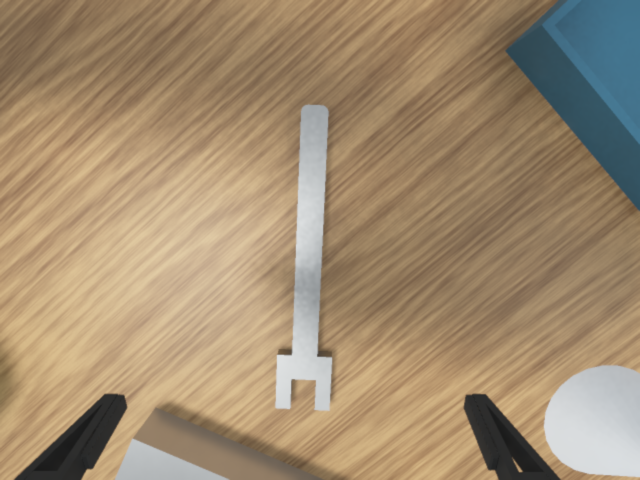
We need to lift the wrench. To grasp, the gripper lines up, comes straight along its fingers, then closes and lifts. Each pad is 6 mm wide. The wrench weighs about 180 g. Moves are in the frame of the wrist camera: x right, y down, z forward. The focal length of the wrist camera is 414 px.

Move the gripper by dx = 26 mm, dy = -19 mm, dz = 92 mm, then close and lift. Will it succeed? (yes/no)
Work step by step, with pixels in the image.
Open fingertips: (253, 300) and (453, 300)
Their height above the table: 12 mm
Way in: clear.
Between the pads: nothing. They close 3 mm short of it.
Answer: no
